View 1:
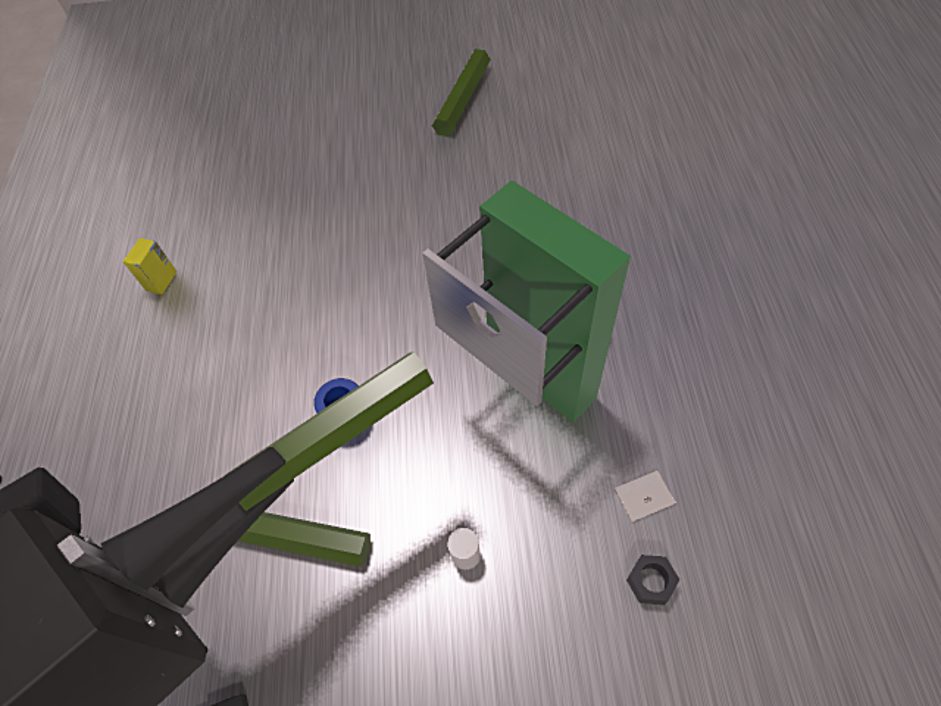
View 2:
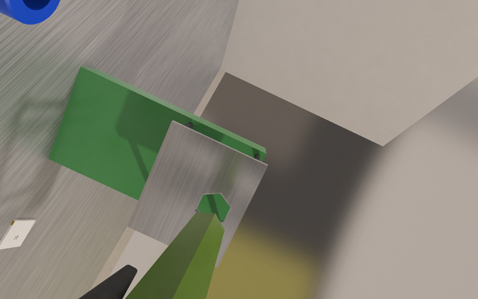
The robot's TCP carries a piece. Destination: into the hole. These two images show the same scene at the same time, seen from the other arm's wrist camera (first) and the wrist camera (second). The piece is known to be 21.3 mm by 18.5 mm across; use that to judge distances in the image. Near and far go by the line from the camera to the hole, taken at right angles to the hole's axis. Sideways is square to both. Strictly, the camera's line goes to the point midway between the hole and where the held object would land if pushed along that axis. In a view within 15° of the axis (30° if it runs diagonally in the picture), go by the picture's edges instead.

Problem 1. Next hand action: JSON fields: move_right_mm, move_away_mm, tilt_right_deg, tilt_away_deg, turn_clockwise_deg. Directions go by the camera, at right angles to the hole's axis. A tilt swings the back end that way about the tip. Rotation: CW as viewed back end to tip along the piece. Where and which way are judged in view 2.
{"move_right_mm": -0.1, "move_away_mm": 3.9, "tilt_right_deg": 2, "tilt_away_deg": 11, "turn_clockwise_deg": -6}
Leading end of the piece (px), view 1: (422, 367)
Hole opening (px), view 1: (483, 320)
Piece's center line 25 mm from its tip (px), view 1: (380, 395)
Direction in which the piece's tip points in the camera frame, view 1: [0.81, -0.55, 0.22]
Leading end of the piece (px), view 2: (205, 229)
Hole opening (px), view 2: (213, 208)
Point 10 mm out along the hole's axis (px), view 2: (211, 214)
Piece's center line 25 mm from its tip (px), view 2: (198, 243)
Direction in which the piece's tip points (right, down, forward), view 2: [0.02, 0.01, 1.00]
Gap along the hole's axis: 41.1 mm
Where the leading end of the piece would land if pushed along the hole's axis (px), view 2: (215, 203)
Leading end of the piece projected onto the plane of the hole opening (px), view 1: (478, 316)
